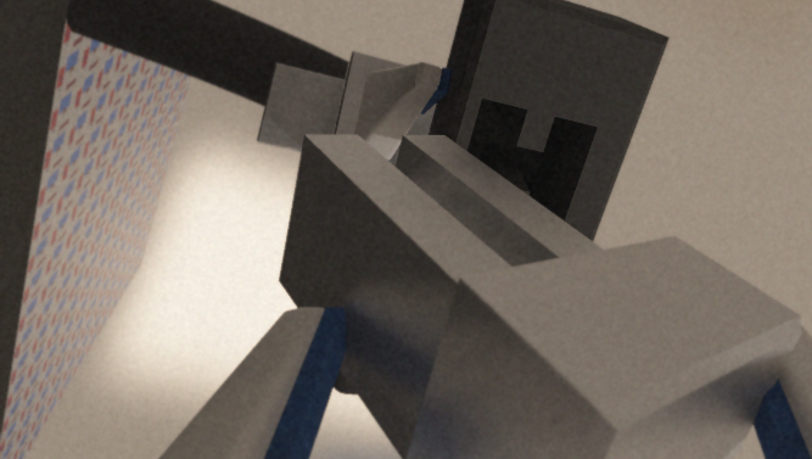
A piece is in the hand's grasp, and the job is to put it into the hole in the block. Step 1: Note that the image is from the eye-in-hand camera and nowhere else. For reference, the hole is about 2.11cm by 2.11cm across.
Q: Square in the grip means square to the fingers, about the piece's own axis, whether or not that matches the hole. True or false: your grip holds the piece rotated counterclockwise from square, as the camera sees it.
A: False
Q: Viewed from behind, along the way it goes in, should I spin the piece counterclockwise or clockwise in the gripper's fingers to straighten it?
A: counterclockwise
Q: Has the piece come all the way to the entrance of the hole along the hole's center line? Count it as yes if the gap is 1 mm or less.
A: no
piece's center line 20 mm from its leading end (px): (447, 287)
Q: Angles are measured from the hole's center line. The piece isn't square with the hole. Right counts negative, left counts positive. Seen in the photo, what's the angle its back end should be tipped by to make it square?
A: 26.3°
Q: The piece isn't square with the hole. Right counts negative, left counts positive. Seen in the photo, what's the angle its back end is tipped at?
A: -26.3°
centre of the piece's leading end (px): (362, 201)
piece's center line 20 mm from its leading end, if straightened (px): (353, 283)
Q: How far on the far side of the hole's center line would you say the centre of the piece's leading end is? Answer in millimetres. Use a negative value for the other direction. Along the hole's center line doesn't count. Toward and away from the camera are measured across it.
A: -10.9
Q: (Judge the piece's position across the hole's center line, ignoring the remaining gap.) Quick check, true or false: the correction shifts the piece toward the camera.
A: False
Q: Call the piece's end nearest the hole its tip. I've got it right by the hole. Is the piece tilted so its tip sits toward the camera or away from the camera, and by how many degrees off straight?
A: Tip toward the camera, 15.9°
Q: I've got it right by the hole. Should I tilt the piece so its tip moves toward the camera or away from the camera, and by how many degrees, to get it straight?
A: Tip away from the camera, 15.9°
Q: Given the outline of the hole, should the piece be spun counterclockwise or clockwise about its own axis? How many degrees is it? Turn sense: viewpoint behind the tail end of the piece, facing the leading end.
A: 1.3° clockwise
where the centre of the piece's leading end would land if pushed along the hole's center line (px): (368, 144)
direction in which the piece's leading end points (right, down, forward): [-0.63, -0.44, 0.64]
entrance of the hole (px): (523, 169)
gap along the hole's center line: 23.0 mm
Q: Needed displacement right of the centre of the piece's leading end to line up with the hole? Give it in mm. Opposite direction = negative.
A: 24.5
